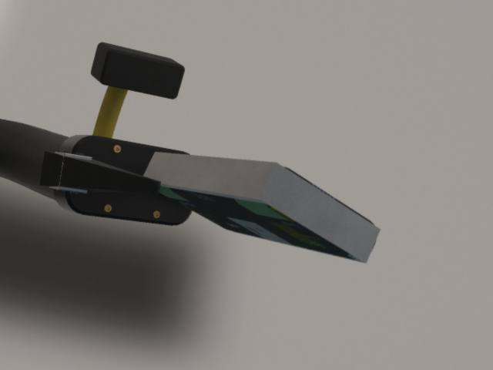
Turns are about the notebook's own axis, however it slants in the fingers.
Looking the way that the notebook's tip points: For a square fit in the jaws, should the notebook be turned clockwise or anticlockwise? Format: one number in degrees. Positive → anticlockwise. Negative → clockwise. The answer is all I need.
-18.8
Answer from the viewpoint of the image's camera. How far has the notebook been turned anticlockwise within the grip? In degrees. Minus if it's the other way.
-18.8
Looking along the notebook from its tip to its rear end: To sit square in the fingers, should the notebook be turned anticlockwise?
yes
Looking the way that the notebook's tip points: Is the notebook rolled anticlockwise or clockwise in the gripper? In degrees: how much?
18.8° anticlockwise
